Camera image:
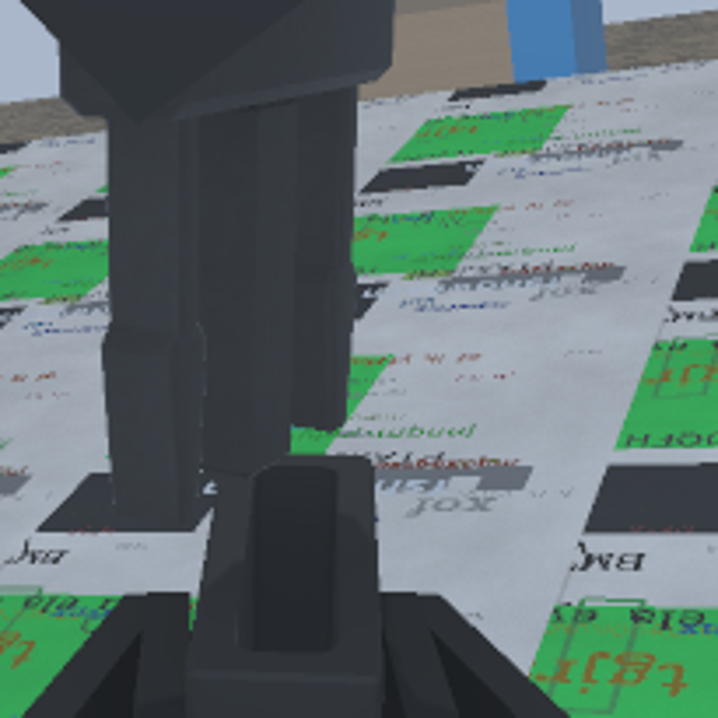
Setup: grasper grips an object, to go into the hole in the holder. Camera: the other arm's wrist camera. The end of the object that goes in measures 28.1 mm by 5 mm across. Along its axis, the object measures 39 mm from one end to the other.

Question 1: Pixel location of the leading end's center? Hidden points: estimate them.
(239, 464)
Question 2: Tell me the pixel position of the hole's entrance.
(291, 547)
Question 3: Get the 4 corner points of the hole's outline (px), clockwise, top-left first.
(255, 464), (338, 466), (337, 654), (232, 650)
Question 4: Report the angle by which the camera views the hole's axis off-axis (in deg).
64°
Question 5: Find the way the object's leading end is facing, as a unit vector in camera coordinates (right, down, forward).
[-0.01, 0.93, 0.37]
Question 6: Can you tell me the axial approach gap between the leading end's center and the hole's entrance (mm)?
6.3 mm
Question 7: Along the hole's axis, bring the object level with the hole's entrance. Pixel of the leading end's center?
(238, 546)
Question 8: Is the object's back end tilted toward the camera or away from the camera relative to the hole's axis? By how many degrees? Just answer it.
away, 5°
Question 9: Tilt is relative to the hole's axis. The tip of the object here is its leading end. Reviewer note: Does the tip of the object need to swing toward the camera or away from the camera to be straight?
The tip needs to swing 5° away from the camera.
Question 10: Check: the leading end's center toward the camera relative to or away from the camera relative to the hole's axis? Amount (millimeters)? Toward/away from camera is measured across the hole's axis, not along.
away, 0.1 mm
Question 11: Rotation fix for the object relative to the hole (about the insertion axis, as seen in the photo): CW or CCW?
CCW
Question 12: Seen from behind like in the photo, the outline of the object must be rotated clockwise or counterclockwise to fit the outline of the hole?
counterclockwise
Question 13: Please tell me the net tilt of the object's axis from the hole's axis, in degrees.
5°
